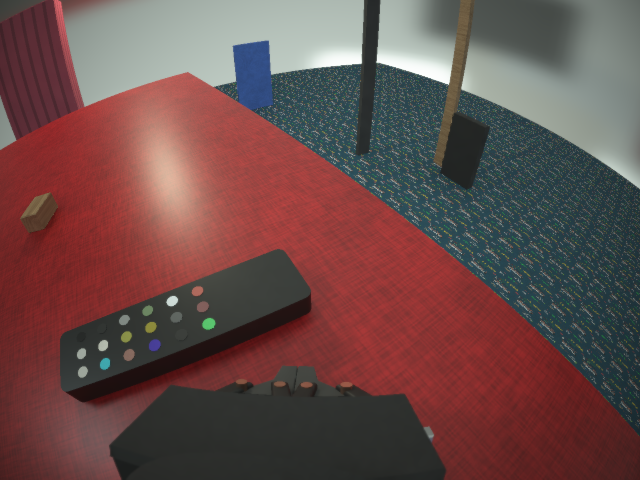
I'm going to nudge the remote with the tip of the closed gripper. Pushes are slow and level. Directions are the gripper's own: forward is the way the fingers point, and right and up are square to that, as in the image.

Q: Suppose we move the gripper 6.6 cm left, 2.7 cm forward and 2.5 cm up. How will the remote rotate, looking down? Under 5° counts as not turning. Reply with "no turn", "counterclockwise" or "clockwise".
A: counterclockwise

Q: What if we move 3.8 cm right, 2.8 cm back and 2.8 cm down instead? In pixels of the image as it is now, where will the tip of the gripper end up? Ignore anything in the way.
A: (385, 460)

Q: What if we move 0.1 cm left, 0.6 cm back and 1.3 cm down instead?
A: (294, 408)

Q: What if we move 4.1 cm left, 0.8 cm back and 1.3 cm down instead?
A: (212, 403)

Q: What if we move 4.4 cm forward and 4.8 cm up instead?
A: (302, 267)
